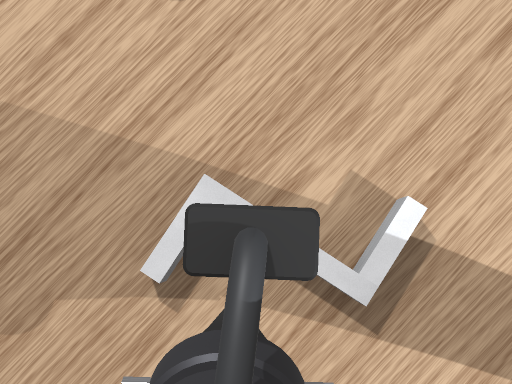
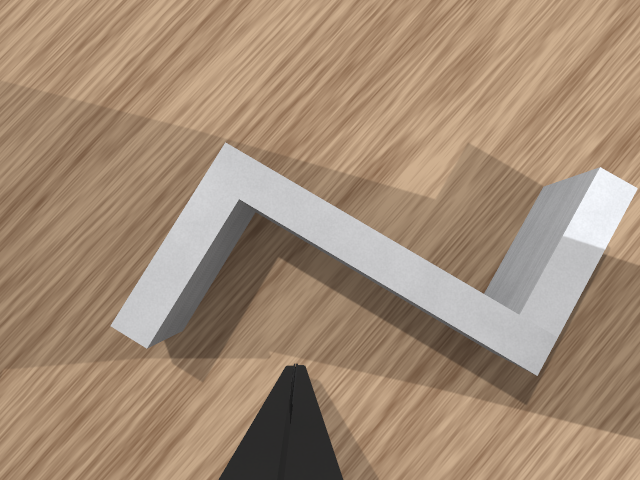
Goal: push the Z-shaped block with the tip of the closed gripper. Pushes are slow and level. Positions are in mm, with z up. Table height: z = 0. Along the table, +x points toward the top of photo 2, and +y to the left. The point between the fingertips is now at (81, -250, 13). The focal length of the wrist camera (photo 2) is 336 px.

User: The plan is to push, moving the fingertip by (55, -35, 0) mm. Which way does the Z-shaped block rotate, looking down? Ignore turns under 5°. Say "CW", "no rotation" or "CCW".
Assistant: no rotation

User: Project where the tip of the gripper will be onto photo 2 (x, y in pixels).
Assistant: (384, 232)

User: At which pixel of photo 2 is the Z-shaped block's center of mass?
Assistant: (371, 257)

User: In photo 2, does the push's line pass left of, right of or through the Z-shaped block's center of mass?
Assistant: Through it

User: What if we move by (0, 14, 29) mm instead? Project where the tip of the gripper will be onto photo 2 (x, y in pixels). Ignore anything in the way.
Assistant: (245, 403)
